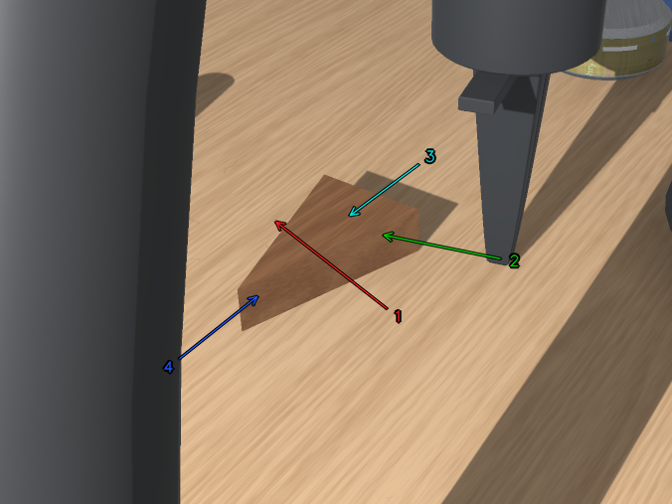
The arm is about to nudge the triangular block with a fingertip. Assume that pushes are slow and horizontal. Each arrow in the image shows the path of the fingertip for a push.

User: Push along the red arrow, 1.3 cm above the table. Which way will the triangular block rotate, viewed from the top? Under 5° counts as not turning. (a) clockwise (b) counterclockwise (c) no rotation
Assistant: a
